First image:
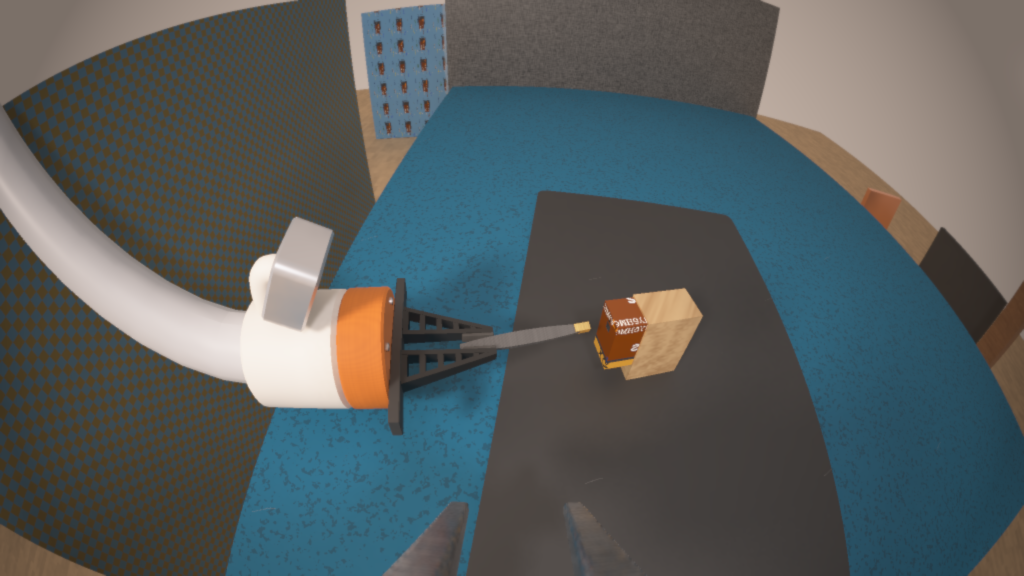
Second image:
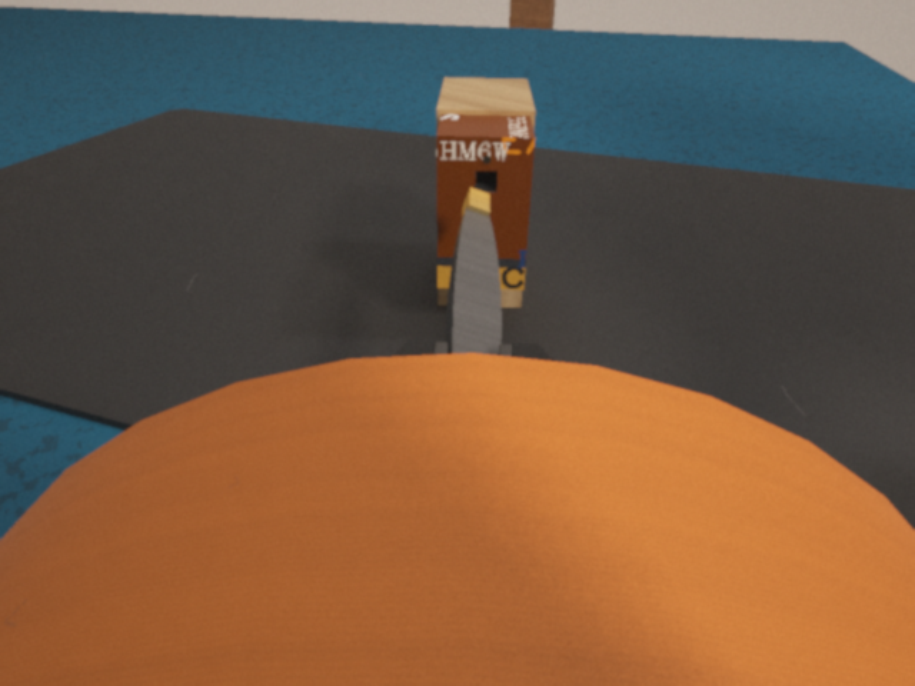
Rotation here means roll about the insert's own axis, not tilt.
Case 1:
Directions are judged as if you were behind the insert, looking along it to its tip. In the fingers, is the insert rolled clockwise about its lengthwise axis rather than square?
yes
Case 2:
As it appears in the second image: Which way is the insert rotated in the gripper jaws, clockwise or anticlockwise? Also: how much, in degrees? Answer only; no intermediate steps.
clockwise, 20°
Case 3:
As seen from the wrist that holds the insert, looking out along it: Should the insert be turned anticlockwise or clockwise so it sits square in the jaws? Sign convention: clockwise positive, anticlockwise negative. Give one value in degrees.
-20
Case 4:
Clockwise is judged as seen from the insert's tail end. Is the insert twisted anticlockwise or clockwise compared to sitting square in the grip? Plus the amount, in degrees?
clockwise, 20°
